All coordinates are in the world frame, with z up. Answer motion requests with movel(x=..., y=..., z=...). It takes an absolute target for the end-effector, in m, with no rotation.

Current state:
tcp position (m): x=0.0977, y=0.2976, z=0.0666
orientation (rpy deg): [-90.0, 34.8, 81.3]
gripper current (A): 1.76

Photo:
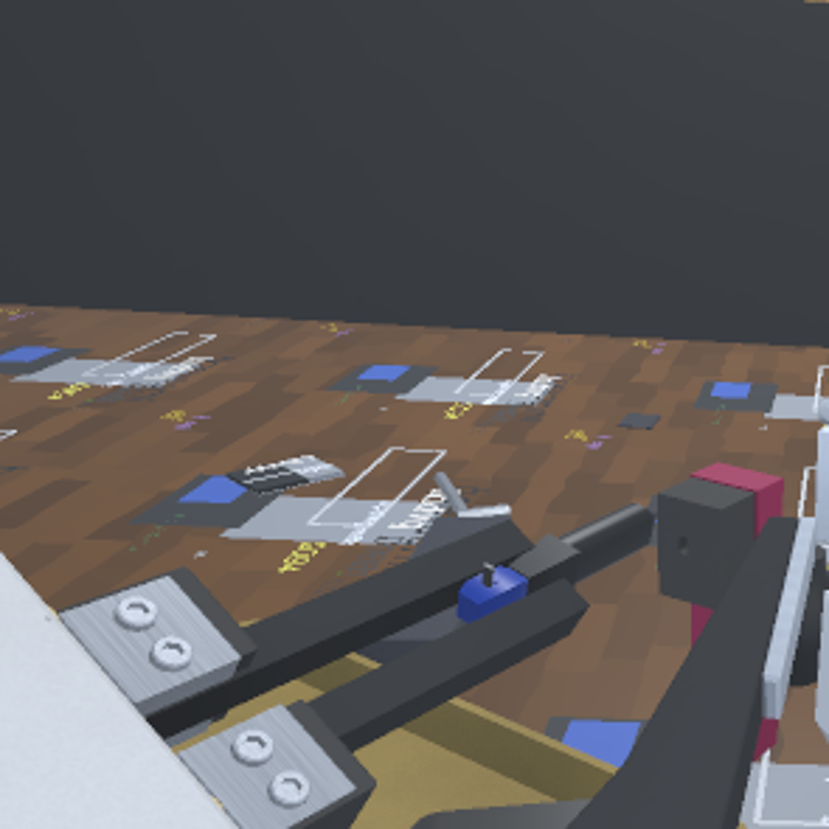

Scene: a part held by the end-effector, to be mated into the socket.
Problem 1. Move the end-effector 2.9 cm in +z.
movel(x=0.0977, y=0.2976, z=0.0956)
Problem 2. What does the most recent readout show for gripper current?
1.76 A
